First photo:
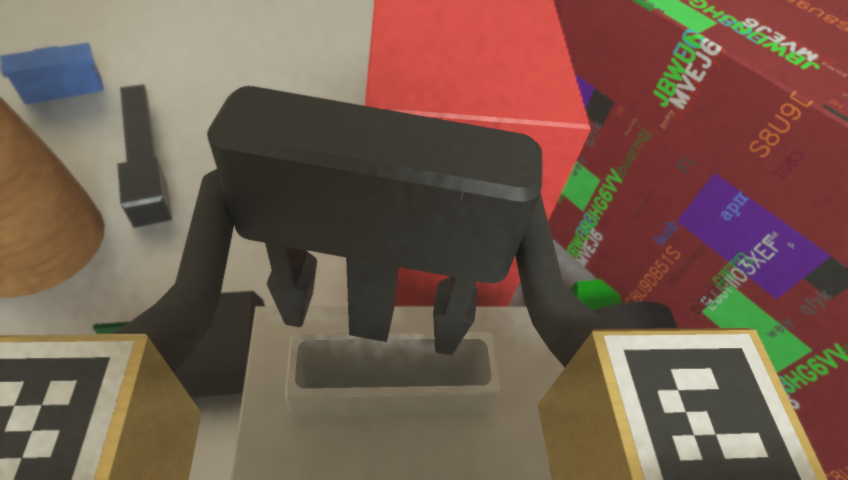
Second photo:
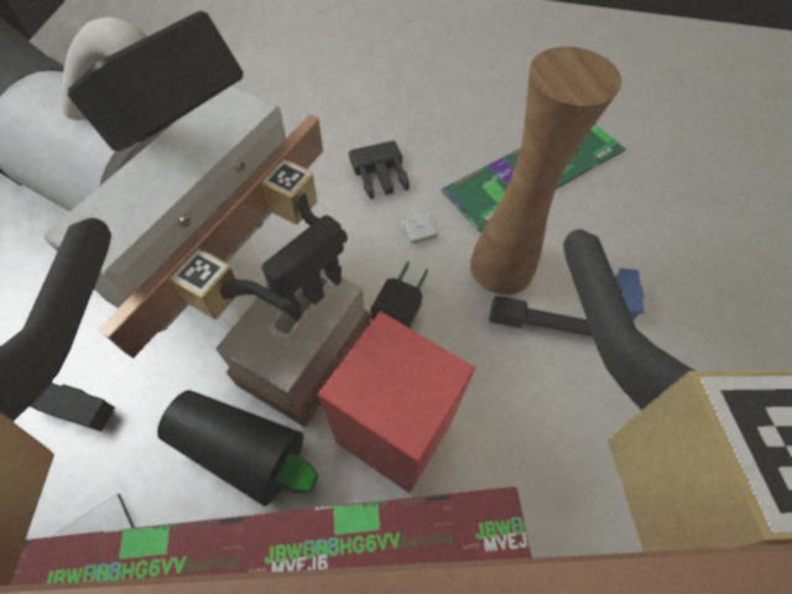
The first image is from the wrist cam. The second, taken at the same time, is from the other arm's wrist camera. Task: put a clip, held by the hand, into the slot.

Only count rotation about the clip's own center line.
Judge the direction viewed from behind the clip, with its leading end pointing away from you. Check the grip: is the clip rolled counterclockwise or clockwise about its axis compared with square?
Clockwise

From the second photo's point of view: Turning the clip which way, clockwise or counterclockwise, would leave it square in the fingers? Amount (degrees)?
12° counterclockwise

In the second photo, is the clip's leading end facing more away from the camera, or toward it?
Away
